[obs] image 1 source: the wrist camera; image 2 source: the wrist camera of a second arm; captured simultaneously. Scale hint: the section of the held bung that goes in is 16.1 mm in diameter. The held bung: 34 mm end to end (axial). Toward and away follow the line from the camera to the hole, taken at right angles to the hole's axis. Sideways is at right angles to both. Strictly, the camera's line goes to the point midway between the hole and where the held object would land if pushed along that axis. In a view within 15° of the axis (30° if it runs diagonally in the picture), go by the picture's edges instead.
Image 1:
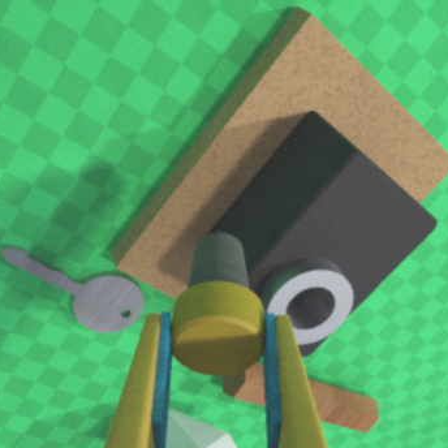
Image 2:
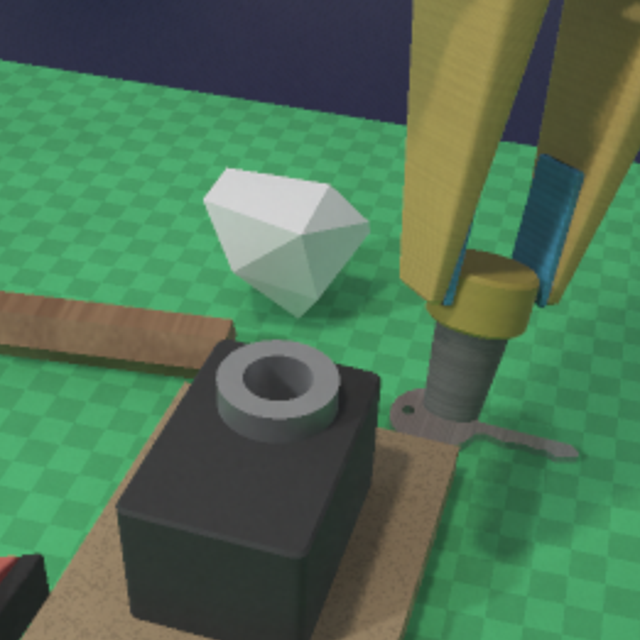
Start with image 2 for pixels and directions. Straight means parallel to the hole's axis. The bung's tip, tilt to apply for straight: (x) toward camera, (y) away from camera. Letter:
y
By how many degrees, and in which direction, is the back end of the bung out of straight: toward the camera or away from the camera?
16°, away from the camera
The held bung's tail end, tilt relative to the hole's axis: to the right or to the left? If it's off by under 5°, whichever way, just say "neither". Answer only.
right
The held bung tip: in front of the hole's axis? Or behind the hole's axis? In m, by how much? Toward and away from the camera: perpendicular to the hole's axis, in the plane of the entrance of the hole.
in front, 0.0110 m
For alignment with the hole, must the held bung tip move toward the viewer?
no
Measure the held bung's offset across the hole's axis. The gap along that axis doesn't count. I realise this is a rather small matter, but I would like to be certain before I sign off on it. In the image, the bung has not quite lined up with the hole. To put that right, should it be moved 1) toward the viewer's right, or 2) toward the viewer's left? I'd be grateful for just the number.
2
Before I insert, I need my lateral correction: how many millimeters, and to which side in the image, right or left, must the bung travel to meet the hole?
40.6 mm, left
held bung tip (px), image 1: x=218, y=250
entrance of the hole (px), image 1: x=310, y=308
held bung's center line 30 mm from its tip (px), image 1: x=217, y=335
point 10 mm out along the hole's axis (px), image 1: x=322, y=327
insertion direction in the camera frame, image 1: [-0.25, -0.59, 0.77]
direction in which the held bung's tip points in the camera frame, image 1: [-0.01, -0.75, 0.67]
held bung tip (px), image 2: x=451, y=409
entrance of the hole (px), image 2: x=278, y=377
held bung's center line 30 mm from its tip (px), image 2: x=484, y=285
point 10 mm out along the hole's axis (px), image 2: x=278, y=344
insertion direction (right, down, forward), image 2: [-0.06, 0.72, 0.69]
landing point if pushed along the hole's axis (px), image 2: x=448, y=422
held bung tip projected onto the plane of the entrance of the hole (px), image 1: x=215, y=243
